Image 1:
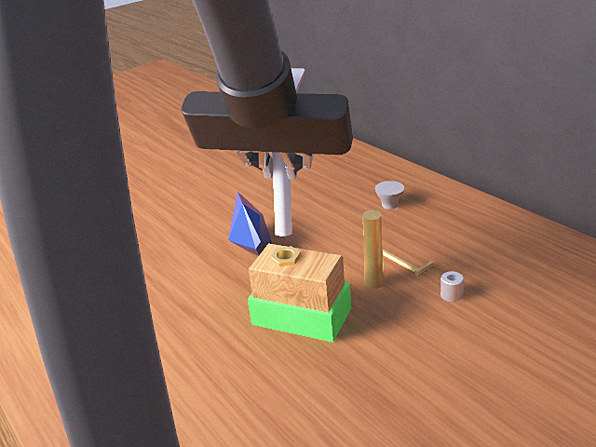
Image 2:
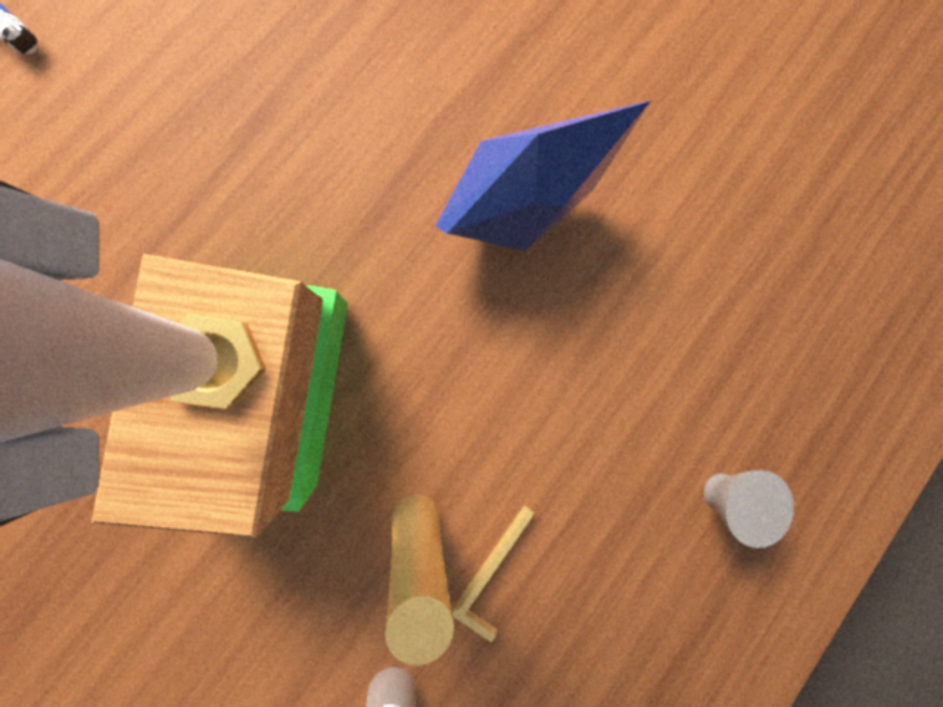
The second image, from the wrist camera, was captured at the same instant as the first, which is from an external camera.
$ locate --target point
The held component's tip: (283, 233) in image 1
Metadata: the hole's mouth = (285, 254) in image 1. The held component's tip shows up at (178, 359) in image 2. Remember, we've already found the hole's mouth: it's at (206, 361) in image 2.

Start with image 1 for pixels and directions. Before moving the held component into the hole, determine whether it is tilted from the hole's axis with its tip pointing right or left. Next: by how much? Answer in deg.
5 deg left
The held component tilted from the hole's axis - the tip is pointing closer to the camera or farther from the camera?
Closer
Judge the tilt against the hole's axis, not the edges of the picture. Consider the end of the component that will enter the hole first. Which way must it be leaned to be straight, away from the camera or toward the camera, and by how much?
Away from the camera, 15°
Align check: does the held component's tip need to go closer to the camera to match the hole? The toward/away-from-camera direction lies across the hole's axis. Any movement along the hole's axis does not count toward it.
Yes
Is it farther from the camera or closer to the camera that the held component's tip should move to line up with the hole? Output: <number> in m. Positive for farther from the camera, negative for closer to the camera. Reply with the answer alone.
-0.004
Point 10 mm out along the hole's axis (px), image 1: (284, 246)
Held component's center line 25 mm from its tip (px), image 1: (282, 209)
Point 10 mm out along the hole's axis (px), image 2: (189, 361)
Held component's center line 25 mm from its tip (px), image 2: (148, 358)
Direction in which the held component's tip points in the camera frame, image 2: [-0.40, 0.02, 0.92]
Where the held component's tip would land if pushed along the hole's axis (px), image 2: (220, 360)
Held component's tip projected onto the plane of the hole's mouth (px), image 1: (285, 252)
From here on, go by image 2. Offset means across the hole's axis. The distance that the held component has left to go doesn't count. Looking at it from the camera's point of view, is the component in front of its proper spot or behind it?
front
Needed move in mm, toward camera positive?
-4 mm
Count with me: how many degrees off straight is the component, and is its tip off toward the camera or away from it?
15 degrees, away from the camera.
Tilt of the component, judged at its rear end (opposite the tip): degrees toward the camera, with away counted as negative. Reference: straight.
15°
